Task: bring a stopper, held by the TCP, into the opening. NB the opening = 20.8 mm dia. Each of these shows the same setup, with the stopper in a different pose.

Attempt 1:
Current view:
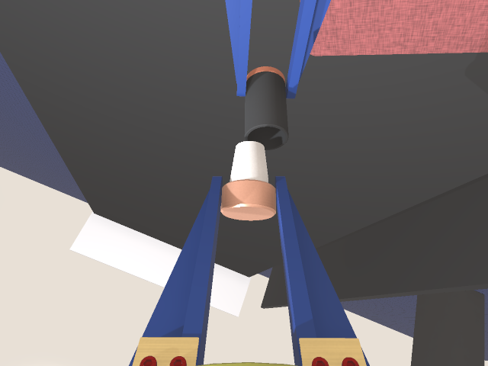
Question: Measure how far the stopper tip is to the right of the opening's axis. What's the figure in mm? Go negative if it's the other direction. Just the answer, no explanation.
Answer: -9

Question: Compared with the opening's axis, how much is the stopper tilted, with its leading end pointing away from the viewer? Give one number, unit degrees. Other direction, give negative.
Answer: -7

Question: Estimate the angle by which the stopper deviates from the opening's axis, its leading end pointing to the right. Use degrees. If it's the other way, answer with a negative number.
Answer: 1

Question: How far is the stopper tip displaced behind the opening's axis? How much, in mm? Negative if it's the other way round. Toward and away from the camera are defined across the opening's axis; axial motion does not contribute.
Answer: 4

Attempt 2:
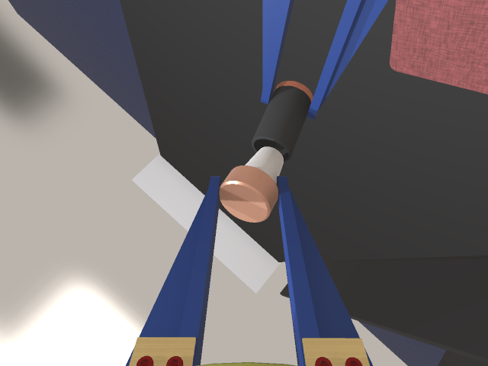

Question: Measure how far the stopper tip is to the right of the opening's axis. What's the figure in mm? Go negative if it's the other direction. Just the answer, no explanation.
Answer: 2

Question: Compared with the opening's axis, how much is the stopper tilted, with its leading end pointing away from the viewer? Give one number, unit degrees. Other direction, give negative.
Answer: 18

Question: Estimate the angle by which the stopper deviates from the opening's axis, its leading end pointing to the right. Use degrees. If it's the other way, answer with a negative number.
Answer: 6

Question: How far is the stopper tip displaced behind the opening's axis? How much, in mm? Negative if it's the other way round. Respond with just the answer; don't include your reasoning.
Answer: 2
